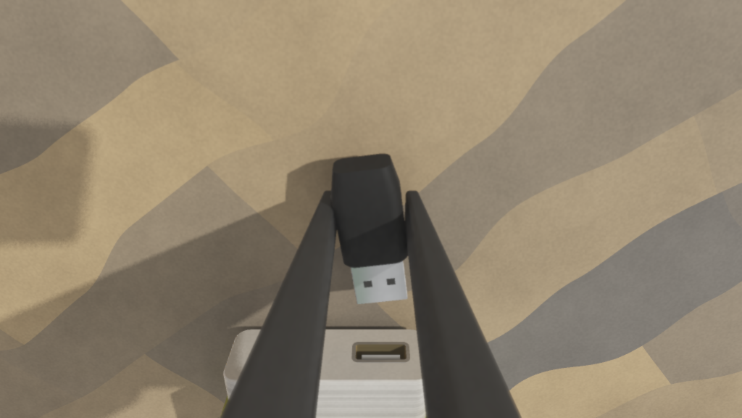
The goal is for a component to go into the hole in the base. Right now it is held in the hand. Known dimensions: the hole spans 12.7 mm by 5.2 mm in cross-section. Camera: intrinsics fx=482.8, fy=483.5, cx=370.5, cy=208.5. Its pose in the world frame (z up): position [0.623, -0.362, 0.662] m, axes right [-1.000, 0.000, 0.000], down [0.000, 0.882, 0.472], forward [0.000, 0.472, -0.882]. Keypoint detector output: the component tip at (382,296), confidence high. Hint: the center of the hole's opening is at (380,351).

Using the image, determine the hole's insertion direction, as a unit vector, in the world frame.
[0.00, 1.00, 0.00]

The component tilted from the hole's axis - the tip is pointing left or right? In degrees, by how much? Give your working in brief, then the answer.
Tip at (382,296)
30 mm back along its center line: (364,182)
If it were straight, that would be at (383,181)
The difference has a component of 19.1 px left
At about 4.8 px/mm, that's 19.1 / 4.8 = 4.0 mm
Its tail end leans asin(4.0 / 30) = 8° that way, so its tip points right
=> Right, 8 degrees

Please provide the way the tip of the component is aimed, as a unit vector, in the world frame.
[-0.13, 0.99, 0.00]

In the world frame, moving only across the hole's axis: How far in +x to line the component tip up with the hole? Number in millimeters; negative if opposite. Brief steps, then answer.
Move right ≈ -0.2 mm, along [-1.00, 0.00, 0.03]
Move away from the camera ≈ -1.1 mm, along [-0.03, 0.00, -1.00]
x: -0.2 × -1.0 + -1.1 × -0.03 = 0.2 mm
=> 0.2

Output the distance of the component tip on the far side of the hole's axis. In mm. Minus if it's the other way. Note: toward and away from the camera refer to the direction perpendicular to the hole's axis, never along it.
1.1

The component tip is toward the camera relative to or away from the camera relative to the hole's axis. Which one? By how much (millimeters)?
Away, 1.1 mm

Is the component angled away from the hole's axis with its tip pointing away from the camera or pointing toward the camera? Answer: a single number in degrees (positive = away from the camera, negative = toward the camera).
0

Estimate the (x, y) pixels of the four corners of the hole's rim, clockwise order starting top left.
(355,344), (405,344), (406,359), (355,359)

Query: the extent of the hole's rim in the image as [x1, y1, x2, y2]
[355, 344, 406, 359]

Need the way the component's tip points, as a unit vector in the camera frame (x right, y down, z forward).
[0.13, 0.87, 0.47]

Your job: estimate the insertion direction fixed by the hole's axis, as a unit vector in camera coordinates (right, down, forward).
[0.00, 0.88, 0.47]

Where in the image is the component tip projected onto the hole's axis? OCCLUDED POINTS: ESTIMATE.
(381,299)

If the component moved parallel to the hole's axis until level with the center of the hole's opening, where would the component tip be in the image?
(381,348)

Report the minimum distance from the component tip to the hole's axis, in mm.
1.1 mm

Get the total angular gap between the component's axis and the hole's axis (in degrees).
8 degrees
